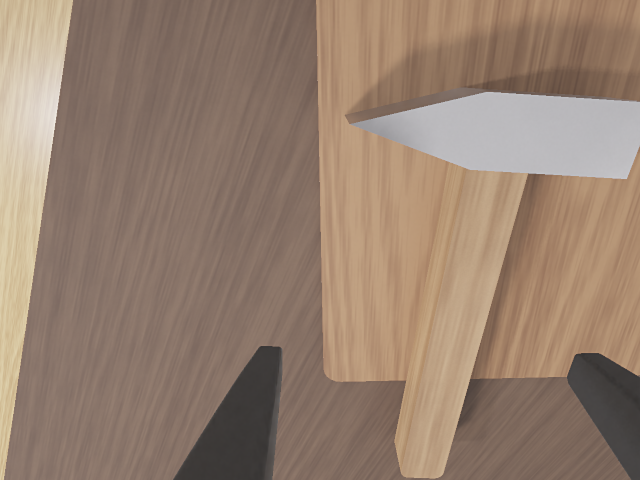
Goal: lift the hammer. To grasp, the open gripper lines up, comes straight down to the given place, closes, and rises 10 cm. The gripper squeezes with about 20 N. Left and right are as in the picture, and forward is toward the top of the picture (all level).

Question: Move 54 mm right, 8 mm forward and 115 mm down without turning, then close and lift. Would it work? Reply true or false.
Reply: true
